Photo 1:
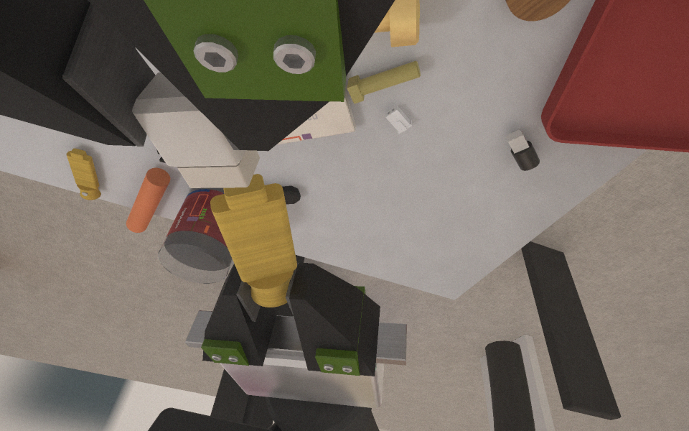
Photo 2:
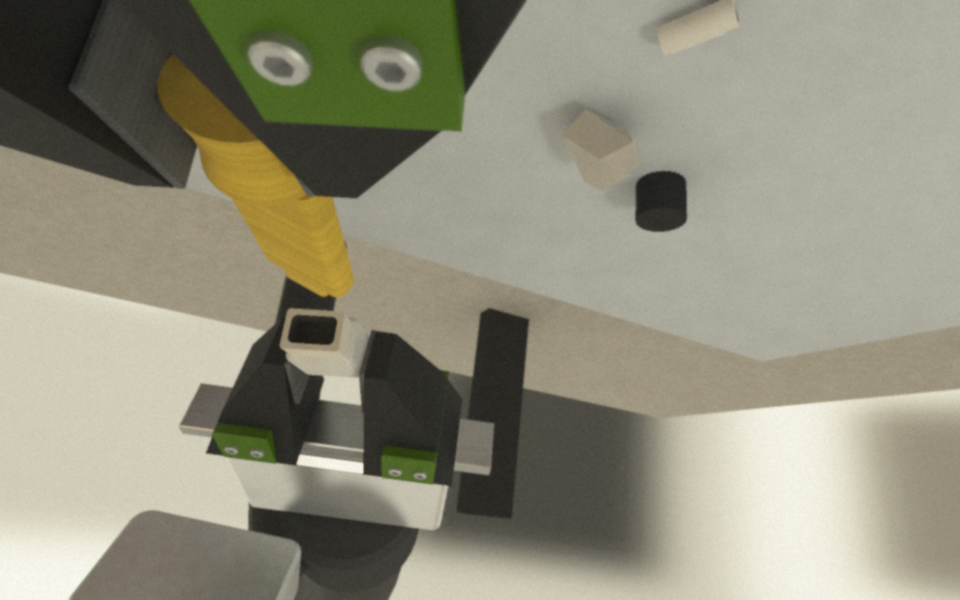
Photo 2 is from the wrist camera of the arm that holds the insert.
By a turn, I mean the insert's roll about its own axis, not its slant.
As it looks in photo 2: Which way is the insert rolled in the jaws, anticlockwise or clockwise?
Clockwise

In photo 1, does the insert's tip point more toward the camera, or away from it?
Toward

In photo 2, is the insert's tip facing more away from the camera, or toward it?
Away
